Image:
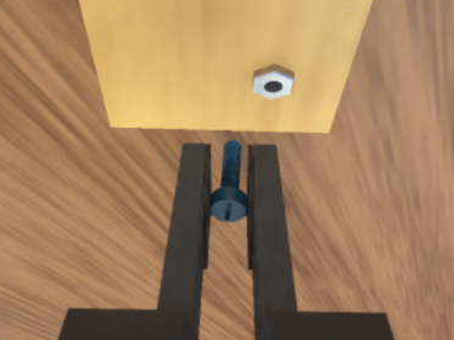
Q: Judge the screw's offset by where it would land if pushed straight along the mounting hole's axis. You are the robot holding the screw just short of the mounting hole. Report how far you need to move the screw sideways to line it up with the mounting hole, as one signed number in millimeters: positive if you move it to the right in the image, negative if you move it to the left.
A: +9 mm

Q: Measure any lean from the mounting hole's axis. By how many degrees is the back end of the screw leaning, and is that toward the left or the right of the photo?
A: 2°, toward the left.

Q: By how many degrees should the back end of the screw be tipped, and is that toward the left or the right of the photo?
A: 2°, toward the right.

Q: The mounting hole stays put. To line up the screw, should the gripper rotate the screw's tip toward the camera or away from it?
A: Rotate the tip 15° toward the camera.
